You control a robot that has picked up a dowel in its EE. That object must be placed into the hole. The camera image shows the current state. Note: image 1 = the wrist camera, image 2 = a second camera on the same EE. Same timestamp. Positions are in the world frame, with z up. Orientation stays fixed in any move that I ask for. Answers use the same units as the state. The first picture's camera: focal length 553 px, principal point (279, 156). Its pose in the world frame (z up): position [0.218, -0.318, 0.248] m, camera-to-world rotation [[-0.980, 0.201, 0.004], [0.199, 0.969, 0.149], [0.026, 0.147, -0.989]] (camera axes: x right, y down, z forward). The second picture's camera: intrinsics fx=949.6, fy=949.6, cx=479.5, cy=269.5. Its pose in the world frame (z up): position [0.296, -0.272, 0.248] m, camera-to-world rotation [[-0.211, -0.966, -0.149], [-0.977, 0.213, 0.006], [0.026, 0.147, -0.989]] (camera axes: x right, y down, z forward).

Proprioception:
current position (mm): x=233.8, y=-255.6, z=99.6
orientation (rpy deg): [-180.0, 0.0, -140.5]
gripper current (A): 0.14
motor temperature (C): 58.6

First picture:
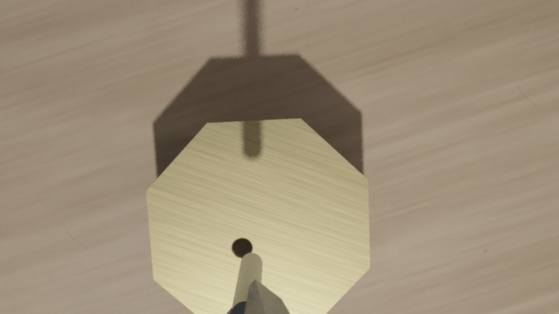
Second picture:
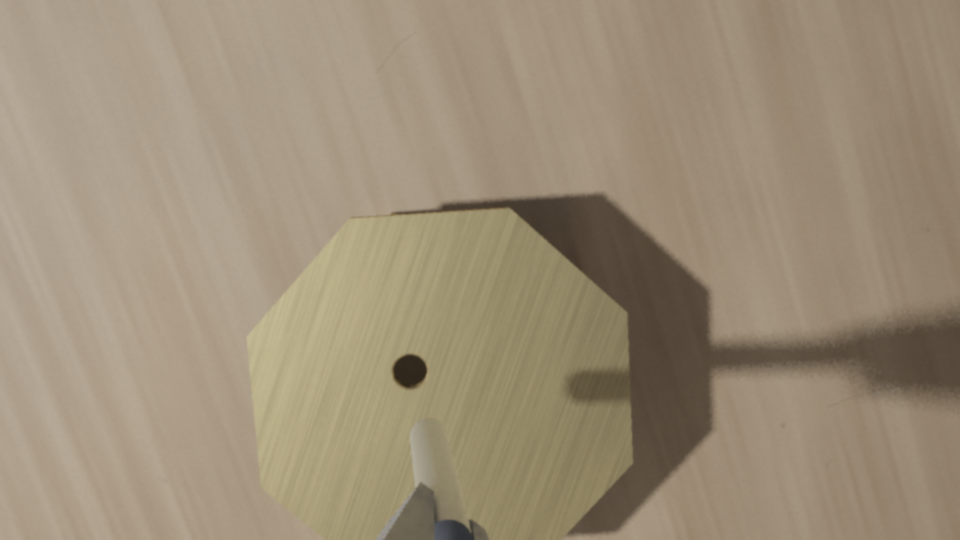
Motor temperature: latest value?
58.6 C

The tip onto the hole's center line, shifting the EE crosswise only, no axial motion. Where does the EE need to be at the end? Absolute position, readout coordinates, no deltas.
x=239.6, y=-251.4, z=99.6

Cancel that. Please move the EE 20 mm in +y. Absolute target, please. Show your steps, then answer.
Now at x=233.8, y=-255.6, z=99.6
Move by x=0.0, y=20.0, z=0.0
x: 233.8 + 0.0 = 233.8
y: -255.6 + 20.0 = -235.6
z: 99.6 + 0.0 = 99.6
Final answer: x=233.8, y=-235.6, z=99.6
